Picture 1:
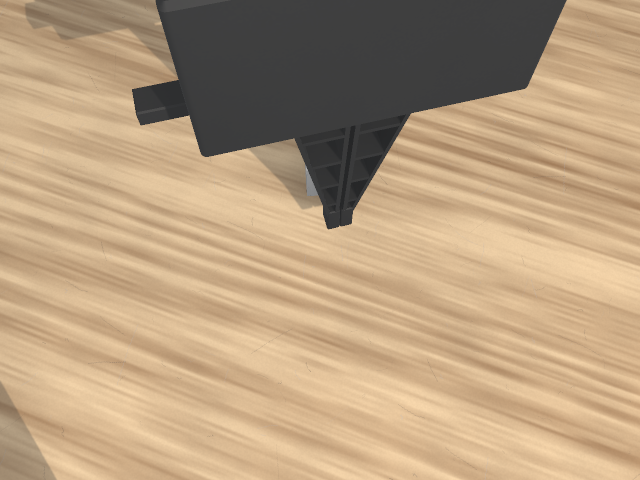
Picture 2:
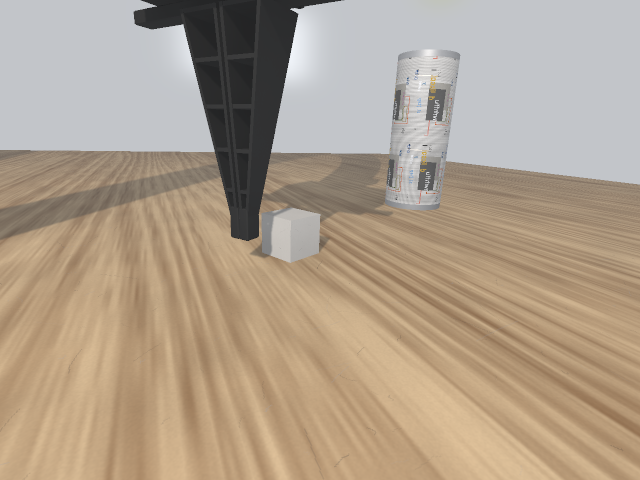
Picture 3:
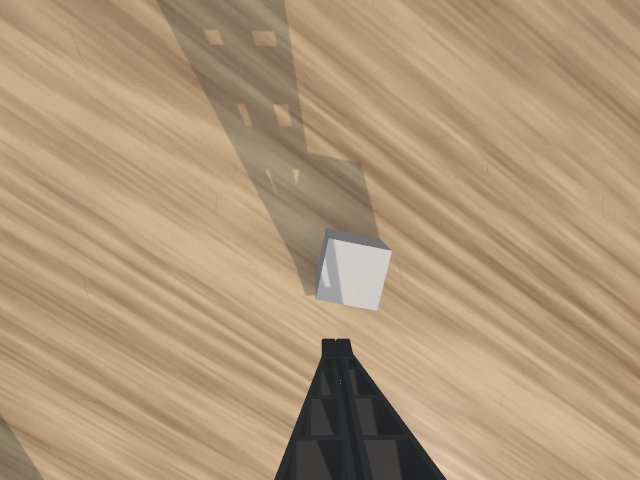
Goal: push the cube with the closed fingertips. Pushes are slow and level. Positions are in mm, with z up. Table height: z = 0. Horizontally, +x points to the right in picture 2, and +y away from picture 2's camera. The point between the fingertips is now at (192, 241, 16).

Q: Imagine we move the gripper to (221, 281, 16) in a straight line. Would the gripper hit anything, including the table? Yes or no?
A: Yes
